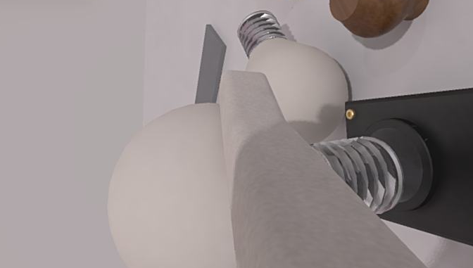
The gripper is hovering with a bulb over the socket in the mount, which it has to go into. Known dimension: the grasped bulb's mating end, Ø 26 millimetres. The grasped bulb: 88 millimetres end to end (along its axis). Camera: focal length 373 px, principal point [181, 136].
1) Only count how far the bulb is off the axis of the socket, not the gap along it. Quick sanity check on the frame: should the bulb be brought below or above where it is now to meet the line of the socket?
Above
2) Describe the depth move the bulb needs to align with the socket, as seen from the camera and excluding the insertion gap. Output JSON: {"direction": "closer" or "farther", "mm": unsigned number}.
{"direction": "farther", "mm": 4.8}
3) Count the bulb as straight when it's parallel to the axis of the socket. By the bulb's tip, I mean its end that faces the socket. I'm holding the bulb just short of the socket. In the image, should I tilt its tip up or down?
Down
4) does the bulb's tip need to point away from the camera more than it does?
no
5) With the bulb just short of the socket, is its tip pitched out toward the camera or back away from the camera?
Back away from the camera
